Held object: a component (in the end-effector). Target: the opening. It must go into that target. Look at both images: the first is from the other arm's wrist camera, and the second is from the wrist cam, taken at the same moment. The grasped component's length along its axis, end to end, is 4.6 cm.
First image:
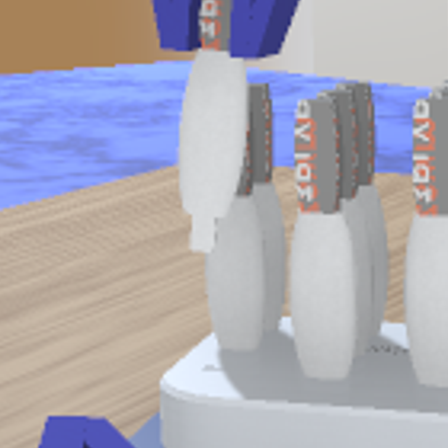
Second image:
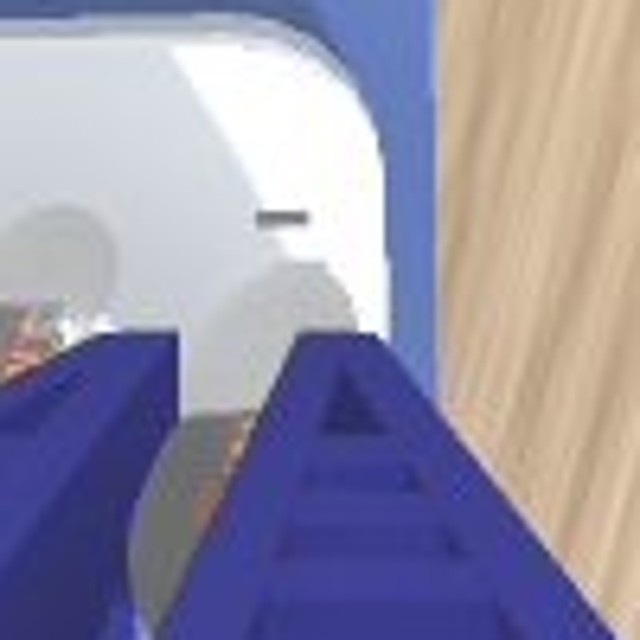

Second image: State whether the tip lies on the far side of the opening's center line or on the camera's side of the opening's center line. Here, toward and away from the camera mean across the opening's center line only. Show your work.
The second image: tip at [302, 264], opening at [283, 219]
The first image: tip at [201, 251], opening at [216, 368]
Let g be the gap along the axis, d the offset away from the second image's camera, and s the offset to the right in the second image
s ≈ 1.1 mm
In the second image it looks 3.0 mm out along the axis: 0.27 g + 0.96 d - 0.01 s = 3.0
In the first image it looks 16.9 mm out along the axis: 0.96 g + 0.27 d + 0.07 s = 16.9
Solving: g = 18.1 mm, d = -1.9 mm
Answer: camera's side

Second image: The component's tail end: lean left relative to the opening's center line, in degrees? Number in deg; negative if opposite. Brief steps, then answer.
Tip at [302, 264]
30 mm back along its center line: [239, 450]
If it were straight, that would be at [317, 438]
The difference has a component of 79.2 px left
At about 20.1 px/mm, that's 79.2 / 20.1 = 3.9 mm
Its tail end leans asin(3.9 / 30) = 7° that way, so its tip points right
Answer: 7
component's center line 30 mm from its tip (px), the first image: [220, 47]
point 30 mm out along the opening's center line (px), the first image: [208, 168]
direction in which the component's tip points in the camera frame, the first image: [-0.08, 0.99, 0.15]
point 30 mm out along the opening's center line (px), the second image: [291, 354]
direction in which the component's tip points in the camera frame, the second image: [0.03, -0.14, 0.99]
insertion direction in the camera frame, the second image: [-0.10, -0.12, 0.99]
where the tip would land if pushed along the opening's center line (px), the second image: [296, 193]
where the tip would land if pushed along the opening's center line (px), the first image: [206, 371]

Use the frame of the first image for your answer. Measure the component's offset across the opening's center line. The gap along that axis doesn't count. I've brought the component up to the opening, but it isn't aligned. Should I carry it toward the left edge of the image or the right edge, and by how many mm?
The right edge, 1.5 mm

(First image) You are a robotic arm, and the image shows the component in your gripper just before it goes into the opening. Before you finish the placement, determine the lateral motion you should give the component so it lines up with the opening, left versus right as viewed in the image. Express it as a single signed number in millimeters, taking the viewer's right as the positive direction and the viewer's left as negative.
+1.5 mm
